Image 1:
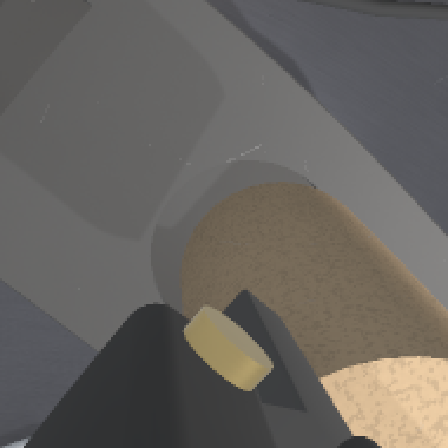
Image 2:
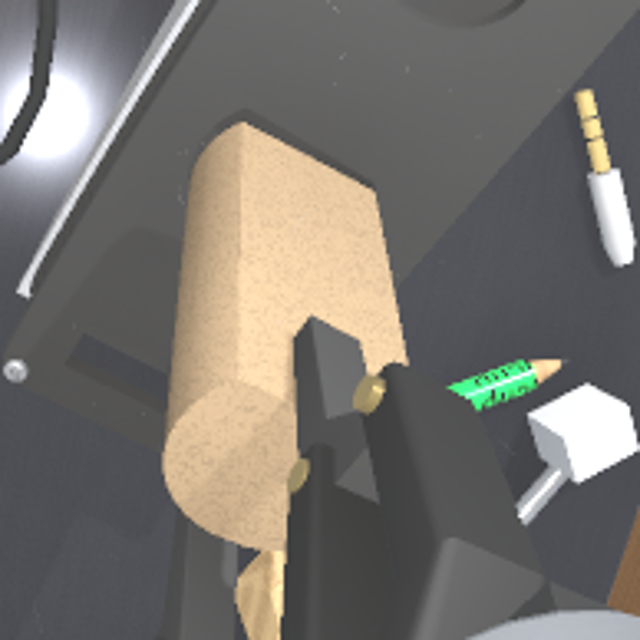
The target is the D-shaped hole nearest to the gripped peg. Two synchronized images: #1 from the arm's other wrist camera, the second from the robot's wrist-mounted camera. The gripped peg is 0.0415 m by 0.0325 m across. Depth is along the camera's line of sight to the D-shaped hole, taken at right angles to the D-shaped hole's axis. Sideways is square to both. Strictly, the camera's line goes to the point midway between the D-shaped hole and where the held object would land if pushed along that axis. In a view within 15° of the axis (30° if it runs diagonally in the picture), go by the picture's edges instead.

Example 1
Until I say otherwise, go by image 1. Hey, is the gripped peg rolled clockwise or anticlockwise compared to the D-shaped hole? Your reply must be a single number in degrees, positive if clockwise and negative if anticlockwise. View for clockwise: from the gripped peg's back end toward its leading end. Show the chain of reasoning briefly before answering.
Across its leading end, its midline runs from (214,345) to (346,207)
Matched to the D-shaped hole, that would run from (212,344) to (347,209)
So it's rolled about 1° anticlockwise
Answer: -1
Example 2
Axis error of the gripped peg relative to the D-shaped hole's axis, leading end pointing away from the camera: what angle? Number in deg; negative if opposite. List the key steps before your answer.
Leading end at (278,277)
50 mm back along its center line: (328,386)
If it were straight, that would be at (338,370)
The difference has a component of 9.3 px further from the camera
At about 5.96 px/mm, that's 9.3 / 5.96 = 1.6 mm
Its back end leans asin(1.6 / 50) = 2° that way, so its leading end points nearer to the camera
Answer: -2
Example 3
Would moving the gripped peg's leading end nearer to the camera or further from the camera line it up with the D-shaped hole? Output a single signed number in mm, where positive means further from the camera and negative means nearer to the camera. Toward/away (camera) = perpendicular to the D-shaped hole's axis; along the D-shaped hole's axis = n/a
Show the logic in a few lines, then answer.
Image 1: leading end at (278,277), D-shaped hole at (248,256)
Image 2: leading end at (282,197), D-shaped hole at (281,187)
Let g be the gap along the axis, d the offset away from image 1's camera, and s the offset to the right in image 1
s ≈ 3.1 mm
In image 1 it looks 7.1 mm out along the axis: 0.28 g + 0.96 d - 0.03 s = 7.1
In image 2 it looks 2.2 mm out along the axis: 0.48 g - 0.62 d - 0.62 s = 2.2
Solving: g = 13.3 mm, d = 3.6 mm
Answer: -3.6
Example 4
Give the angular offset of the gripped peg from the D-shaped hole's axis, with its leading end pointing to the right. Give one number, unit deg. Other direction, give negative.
3
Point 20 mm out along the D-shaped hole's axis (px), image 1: (262,280)
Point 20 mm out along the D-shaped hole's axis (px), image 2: (278,231)
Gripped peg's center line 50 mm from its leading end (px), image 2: (288,337)
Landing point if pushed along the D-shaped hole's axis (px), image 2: (283,169)
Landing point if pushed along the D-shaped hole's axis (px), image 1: (268,262)
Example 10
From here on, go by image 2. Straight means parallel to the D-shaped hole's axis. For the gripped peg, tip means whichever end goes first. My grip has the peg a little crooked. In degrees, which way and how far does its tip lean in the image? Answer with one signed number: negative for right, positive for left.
3°
